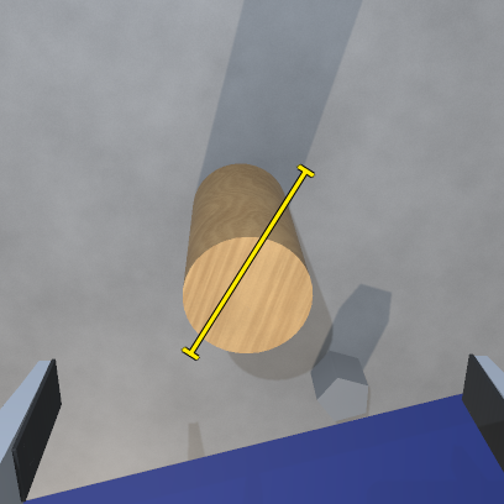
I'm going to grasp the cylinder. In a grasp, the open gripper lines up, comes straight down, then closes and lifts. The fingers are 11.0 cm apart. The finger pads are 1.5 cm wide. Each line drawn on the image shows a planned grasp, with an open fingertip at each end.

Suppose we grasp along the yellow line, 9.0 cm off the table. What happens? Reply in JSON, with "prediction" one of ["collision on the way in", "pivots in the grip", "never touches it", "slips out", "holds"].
{"prediction": "holds"}
